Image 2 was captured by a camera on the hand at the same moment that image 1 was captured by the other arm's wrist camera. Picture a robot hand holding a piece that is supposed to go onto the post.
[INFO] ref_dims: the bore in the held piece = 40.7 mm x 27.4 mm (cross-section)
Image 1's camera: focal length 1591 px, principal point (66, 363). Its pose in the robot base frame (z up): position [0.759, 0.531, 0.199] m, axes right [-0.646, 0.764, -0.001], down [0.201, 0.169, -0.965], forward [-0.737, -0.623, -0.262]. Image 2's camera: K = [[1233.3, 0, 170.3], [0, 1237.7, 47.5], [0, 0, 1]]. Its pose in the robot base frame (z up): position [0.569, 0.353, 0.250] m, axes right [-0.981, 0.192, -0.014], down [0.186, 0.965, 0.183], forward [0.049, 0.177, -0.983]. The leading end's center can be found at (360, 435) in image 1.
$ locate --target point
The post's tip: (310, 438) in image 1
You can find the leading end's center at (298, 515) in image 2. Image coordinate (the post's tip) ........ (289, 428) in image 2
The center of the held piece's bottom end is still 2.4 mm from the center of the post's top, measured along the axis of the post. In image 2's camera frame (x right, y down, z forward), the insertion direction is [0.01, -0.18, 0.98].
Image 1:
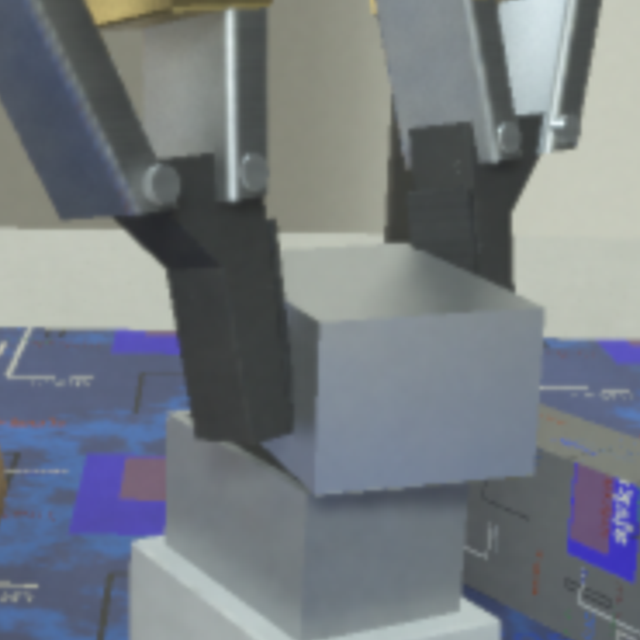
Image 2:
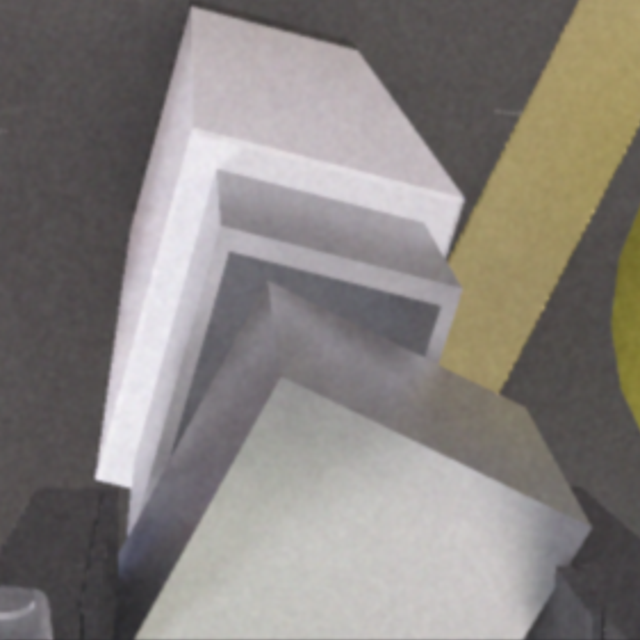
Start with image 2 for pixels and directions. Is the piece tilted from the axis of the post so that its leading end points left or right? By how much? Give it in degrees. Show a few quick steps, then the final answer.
Leading end at (298, 515)
10 mm back along its center line: (306, 571)
If it were straight, that would be at (307, 572)
The difference has a component of 1.0 px left
At about 10.3 px/mm, that's 1.0 / 10.3 = 0.1 mm
Its back end leans asin(0.1 / 10) = 1° that way, so its leading end points right
So: 1° right
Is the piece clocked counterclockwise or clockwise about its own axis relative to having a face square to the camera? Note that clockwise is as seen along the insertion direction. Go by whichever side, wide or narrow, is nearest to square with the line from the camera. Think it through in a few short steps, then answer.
Across its leading end, its midline runs from (172, 454) to (423, 574)
Square to the camera, that would run from (158, 531) to (440, 498)
So it's rolled about 35° clockwise
So: Clockwise
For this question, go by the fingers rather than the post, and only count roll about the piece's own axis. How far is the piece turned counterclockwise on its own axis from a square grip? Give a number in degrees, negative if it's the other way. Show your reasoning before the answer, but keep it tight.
Across its leading end, its midline runs from (172, 454) to (423, 574)
Square in the fingers, that would run from (157, 514) to (440, 515)
So it's rolled about 27° clockwise
So: -27
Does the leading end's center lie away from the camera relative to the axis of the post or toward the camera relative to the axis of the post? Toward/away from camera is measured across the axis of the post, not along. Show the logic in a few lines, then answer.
Image 2: leading end at (298, 515), post at (289, 428)
Image 1: leading end at (360, 435), post at (310, 438)
Let g be the gap along the axis, d the offset away from image 2's camera, and s the offset to the right in image 2
s ≈ -0.6 mm
In image 2 it looks 8.7 mm out along the axis: 0.47 g + 0.88 d = 8.7
In image 1 it looks 0.7 mm out along the axis: 0.95 g - 0.16 d + 0.26 s = 0.7
Solving: g = 2.4 mm, d = 8.6 mm
So: Away
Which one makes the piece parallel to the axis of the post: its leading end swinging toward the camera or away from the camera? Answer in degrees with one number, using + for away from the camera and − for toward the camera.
0
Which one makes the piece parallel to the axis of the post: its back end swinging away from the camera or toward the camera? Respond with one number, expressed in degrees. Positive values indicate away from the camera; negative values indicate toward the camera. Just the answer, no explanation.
0
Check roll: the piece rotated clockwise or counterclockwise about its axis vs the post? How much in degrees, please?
12° clockwise
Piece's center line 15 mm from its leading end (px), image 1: (364, 330)
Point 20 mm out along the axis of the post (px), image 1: (315, 301)
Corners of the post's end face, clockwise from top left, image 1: (167, 412), (313, 392), (469, 467), (306, 493)
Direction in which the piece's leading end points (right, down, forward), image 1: [0.01, 0.96, 0.27]
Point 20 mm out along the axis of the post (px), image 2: (307, 536)
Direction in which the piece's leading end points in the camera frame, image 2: [0.03, -0.18, 0.98]
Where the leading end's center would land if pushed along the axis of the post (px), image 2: (296, 502)
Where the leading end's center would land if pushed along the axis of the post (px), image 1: (359, 451)
